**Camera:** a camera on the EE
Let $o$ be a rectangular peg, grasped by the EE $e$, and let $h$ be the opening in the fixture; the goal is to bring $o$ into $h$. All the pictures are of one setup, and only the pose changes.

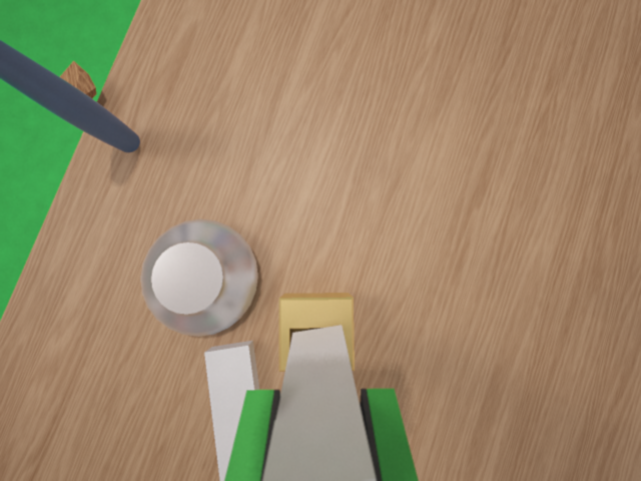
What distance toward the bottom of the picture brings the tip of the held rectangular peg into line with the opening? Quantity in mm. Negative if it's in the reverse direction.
0
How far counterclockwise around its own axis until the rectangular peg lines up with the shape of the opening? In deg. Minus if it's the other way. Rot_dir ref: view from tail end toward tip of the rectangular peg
-9
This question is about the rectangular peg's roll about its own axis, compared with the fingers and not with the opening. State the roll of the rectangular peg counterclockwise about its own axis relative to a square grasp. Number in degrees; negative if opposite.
9
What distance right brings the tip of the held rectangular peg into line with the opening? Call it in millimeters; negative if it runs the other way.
-3
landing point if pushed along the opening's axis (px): x=319, y=338

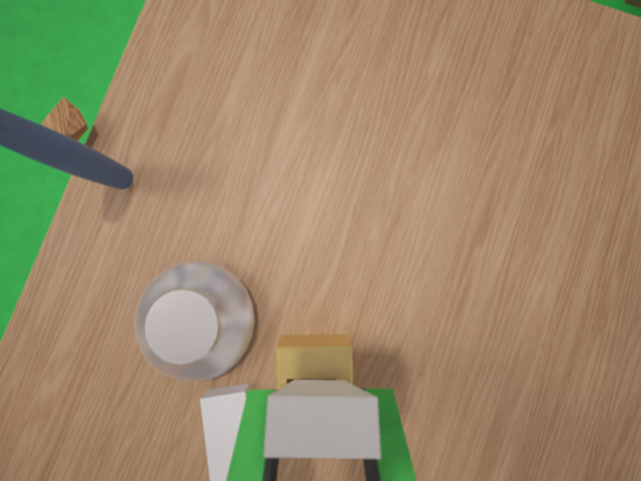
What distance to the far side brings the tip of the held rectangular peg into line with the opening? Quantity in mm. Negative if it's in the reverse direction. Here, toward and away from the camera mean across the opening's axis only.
0
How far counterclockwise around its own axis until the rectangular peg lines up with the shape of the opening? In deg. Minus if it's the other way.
1
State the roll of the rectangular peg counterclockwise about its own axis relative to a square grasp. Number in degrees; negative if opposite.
-1
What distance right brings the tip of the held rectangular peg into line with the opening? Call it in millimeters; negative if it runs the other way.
-5
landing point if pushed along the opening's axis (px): x=319, y=390

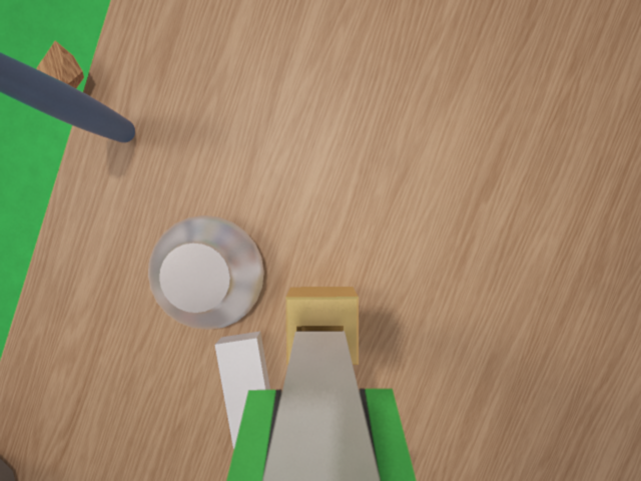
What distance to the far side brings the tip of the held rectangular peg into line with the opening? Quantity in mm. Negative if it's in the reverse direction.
0
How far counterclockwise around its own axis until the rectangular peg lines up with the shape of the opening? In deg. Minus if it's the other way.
0
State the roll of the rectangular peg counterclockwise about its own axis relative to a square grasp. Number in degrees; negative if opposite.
0
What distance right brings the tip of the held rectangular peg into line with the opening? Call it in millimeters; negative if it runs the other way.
0
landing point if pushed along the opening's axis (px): x=320, y=336

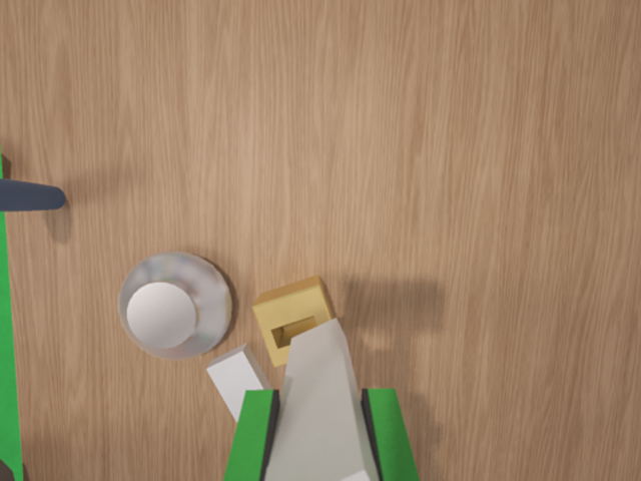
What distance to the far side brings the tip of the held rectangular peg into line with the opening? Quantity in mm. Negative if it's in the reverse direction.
4
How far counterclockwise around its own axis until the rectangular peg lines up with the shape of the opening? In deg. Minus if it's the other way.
-7
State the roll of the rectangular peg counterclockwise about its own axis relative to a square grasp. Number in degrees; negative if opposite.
25
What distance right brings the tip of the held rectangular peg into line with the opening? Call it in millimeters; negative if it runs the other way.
-15
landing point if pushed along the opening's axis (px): x=318, y=327

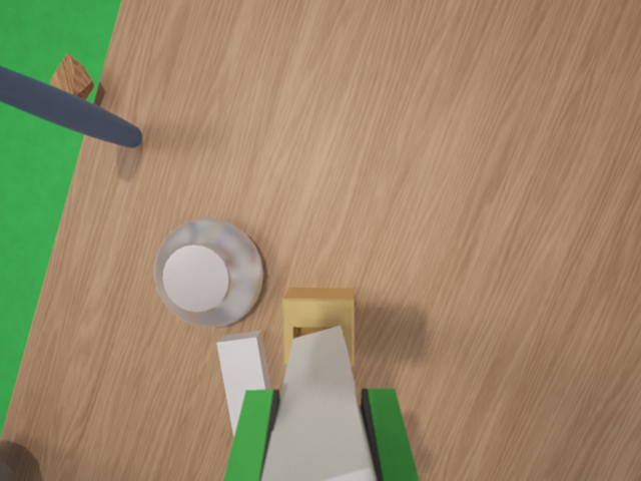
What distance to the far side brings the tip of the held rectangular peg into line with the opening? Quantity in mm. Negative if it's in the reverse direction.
2
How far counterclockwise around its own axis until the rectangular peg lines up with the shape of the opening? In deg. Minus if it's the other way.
-15
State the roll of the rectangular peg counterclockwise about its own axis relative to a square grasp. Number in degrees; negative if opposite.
15
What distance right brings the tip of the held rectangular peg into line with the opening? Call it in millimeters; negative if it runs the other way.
-3
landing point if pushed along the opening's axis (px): x=321, y=335

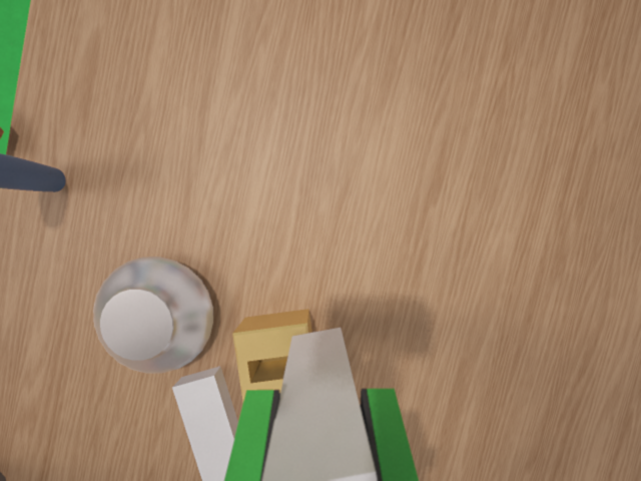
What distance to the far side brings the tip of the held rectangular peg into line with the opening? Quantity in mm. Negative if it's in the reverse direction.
23
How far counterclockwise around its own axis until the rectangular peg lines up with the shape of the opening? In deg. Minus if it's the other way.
-3
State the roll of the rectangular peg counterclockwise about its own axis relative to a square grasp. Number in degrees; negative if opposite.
10
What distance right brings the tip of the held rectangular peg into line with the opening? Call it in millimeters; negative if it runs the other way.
-25
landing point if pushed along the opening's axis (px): x=318, y=341

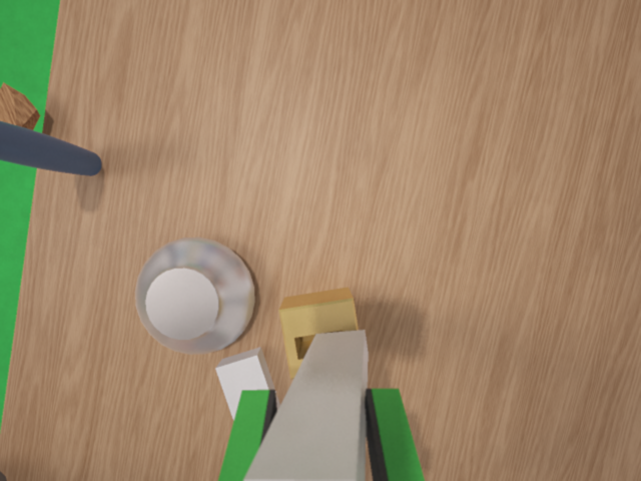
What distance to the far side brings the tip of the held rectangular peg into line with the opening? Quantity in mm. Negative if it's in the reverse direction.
1
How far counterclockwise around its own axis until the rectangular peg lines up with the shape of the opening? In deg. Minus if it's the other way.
1
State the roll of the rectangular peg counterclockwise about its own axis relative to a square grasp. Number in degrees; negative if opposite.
8
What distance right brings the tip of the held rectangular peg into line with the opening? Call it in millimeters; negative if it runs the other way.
-14
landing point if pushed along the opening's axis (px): x=341, y=340

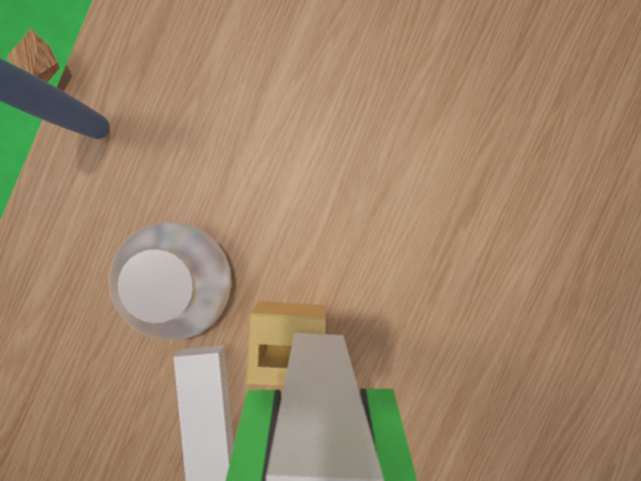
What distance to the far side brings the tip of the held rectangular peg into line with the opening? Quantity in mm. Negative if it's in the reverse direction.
10
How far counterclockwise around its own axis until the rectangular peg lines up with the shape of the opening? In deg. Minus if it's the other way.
0
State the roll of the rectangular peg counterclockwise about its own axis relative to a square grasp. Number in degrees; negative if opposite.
-4
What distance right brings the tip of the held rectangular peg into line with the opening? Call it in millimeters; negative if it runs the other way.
-21
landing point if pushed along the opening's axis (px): x=318, y=344
